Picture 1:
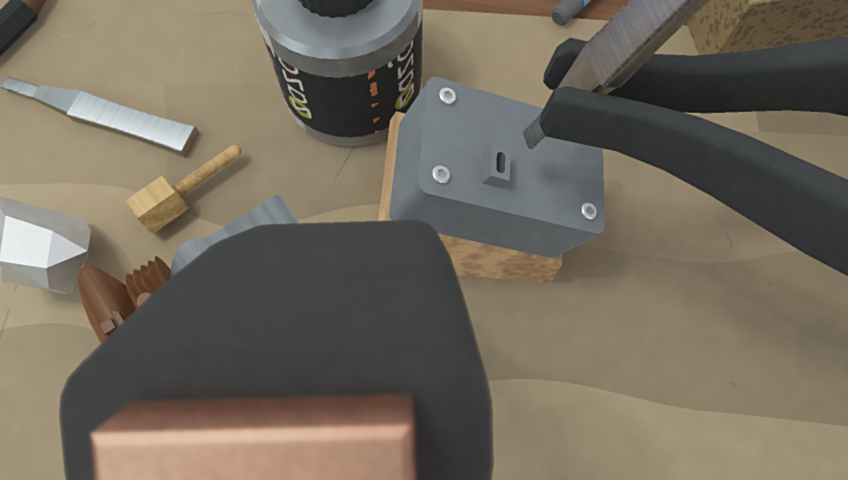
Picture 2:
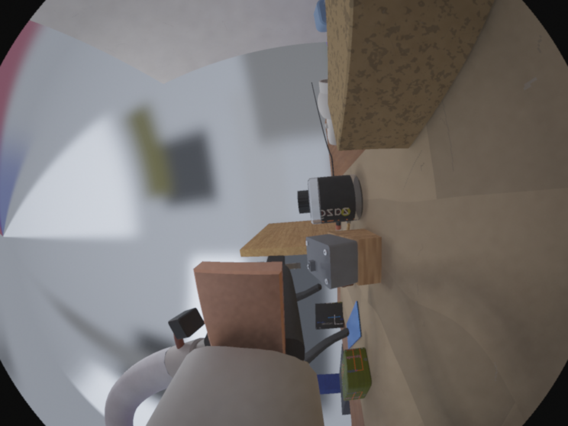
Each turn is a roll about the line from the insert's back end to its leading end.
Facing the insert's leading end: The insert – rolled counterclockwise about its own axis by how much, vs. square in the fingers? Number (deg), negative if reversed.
-24

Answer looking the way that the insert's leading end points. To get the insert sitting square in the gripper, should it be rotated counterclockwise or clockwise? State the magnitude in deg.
24° clockwise

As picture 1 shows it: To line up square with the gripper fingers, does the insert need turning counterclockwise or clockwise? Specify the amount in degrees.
24° clockwise

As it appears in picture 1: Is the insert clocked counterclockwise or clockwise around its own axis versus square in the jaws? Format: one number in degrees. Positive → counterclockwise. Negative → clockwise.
24
